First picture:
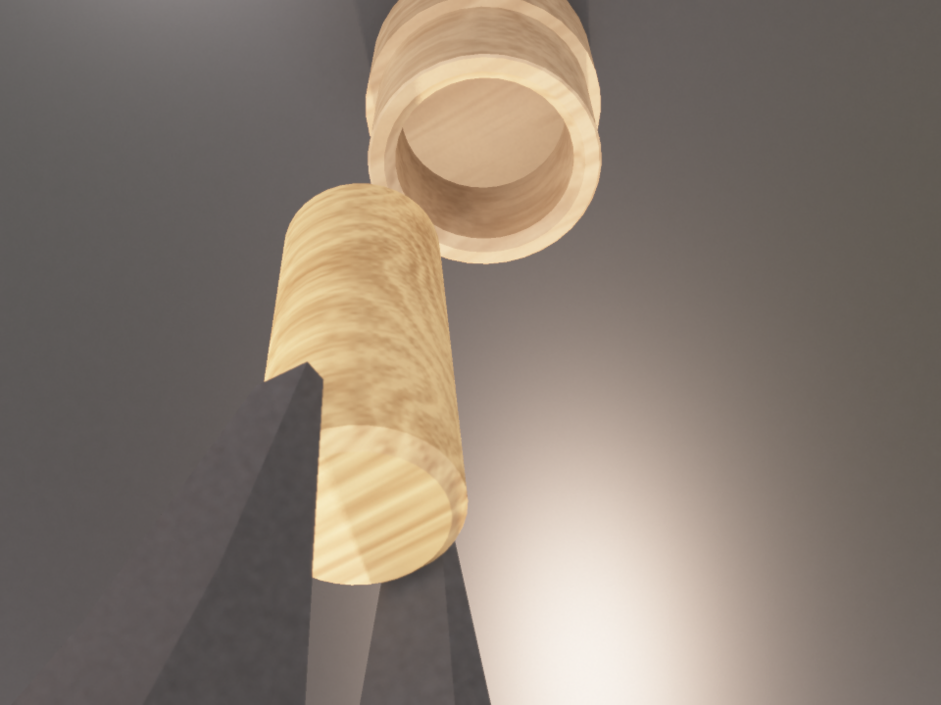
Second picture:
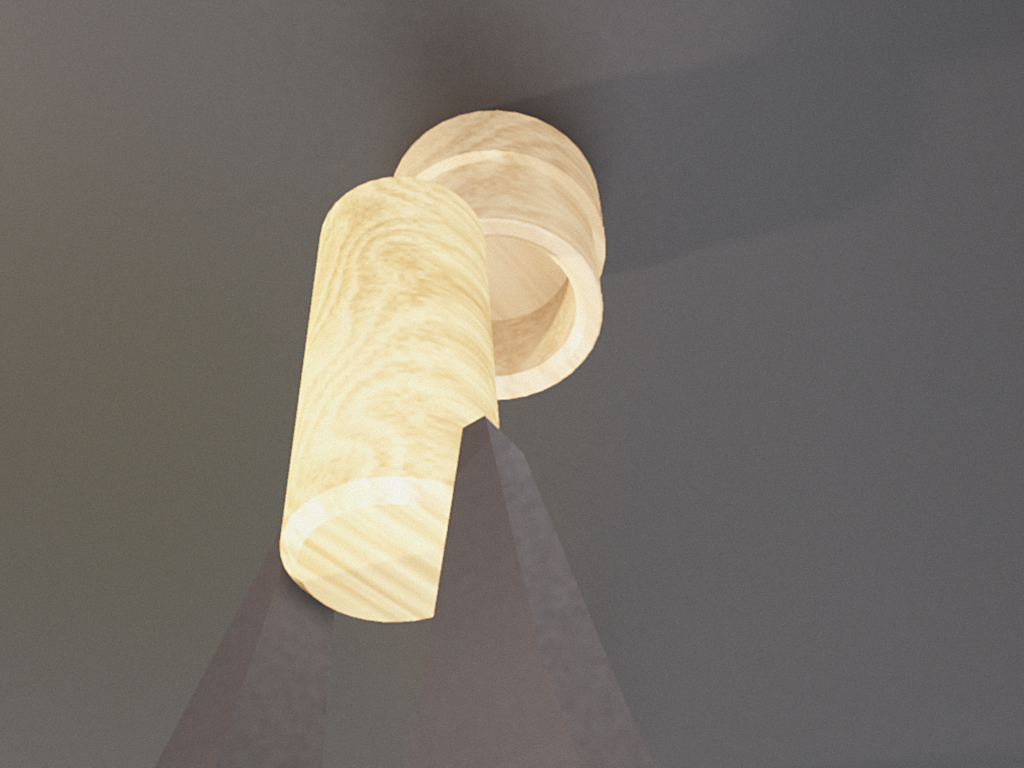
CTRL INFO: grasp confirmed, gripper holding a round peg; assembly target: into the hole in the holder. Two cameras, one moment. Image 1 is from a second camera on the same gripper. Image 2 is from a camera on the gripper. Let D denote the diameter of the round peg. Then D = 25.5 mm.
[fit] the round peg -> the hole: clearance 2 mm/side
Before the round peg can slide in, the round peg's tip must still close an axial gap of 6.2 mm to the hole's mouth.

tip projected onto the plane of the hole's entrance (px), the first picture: (365, 227)
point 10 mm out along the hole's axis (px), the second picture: (491, 351)
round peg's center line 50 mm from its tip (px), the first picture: (359, 447)
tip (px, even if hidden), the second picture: (403, 240)
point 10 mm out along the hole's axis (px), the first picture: (485, 198)
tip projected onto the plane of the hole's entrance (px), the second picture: (406, 220)
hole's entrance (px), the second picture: (492, 316)
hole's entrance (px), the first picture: (484, 167)
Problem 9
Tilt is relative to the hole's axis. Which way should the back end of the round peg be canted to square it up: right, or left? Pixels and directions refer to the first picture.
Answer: It should be canted left.
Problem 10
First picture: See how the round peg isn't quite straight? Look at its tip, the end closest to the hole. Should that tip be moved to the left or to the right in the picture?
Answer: Right
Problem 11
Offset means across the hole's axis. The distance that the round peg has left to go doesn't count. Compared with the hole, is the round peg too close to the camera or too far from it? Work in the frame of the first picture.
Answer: Too far
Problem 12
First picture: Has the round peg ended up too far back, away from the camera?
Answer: Yes
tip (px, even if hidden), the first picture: (362, 247)
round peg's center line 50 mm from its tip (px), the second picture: (397, 480)
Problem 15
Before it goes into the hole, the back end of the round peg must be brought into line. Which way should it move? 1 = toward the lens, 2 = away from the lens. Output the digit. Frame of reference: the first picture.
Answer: 2
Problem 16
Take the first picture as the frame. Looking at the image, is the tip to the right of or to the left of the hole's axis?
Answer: left
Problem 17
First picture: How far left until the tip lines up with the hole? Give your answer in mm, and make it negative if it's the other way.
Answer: -19
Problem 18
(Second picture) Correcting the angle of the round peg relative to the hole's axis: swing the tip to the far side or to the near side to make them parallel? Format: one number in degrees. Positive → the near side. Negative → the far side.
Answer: -3.7
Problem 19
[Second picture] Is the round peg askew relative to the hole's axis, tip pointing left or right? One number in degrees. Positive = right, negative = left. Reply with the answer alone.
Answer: -3.8
